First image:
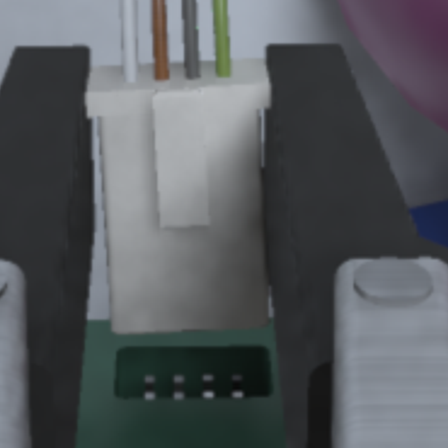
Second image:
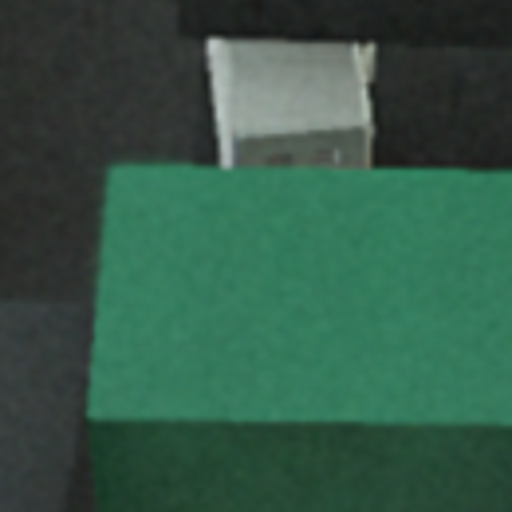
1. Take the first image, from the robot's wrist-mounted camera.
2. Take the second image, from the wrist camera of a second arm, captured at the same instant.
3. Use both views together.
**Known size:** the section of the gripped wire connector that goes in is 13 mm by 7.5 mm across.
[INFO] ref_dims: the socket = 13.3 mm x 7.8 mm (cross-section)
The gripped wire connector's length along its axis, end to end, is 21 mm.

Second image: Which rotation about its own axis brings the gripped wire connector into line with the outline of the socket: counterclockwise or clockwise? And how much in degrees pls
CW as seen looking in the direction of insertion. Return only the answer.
0°

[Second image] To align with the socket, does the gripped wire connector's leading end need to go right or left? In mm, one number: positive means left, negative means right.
+0.4

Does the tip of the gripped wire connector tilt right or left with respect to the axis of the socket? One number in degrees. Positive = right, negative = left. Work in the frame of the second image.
+8

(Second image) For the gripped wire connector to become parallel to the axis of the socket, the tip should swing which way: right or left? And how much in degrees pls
left, 8°

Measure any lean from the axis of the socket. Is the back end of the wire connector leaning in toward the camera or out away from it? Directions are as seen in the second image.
toward

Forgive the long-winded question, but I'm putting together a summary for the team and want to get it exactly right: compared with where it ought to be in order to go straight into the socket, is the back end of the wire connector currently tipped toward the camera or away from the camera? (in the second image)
Toward

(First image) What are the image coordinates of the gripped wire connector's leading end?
[190, 313]

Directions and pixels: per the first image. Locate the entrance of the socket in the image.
[193, 371]

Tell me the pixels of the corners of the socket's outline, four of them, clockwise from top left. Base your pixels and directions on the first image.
[116, 346], [268, 345], [274, 397], [113, 399]

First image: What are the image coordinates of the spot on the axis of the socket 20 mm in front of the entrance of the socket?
[189, 156]

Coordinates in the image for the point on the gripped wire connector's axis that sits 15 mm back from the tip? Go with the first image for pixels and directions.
[181, 141]

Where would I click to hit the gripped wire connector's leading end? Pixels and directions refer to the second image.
[302, 201]

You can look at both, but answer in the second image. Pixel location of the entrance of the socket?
[292, 286]

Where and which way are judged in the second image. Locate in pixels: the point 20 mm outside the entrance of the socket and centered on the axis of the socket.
[299, 14]

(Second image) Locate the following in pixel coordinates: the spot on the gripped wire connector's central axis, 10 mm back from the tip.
[282, 63]

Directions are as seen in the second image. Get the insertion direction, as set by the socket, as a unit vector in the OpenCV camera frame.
[-0.01, 0.76, -0.65]

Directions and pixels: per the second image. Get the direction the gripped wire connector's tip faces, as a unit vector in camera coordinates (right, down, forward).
[0.12, 0.78, -0.61]

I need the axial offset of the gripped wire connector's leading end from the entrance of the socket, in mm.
5.8 mm

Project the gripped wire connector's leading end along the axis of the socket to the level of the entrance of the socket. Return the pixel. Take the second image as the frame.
[300, 285]

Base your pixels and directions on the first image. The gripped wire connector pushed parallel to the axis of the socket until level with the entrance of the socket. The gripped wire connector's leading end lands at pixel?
[191, 374]

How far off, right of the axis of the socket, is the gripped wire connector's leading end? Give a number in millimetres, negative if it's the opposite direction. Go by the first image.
-0.1
